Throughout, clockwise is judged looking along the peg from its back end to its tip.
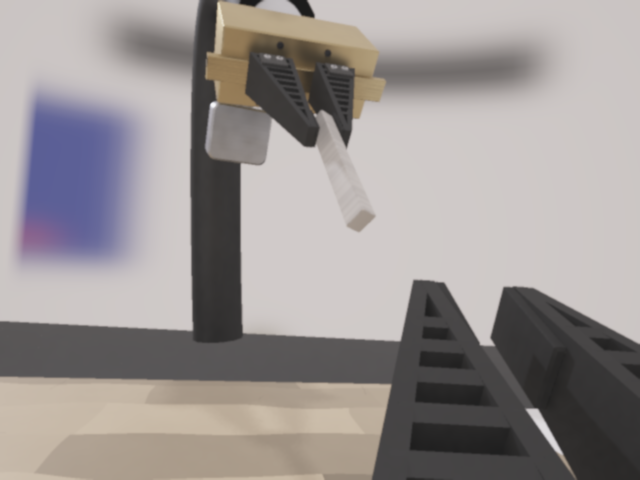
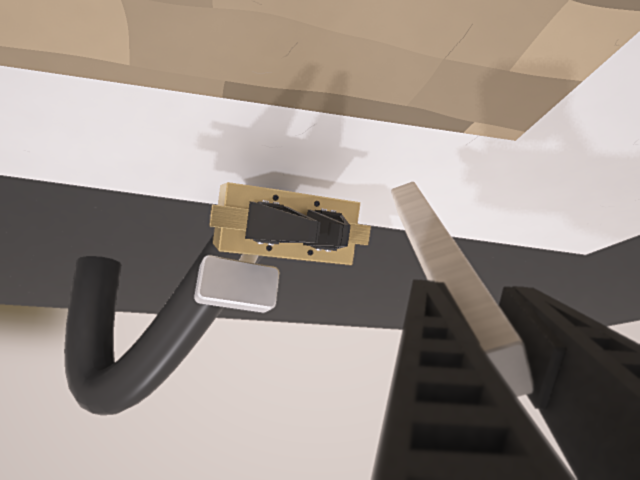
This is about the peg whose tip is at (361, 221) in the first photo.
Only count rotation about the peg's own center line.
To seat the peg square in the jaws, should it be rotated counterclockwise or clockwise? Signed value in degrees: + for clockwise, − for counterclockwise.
+26

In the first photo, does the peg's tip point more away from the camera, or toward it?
toward

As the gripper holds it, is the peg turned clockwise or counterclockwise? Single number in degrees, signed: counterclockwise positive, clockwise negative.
+26
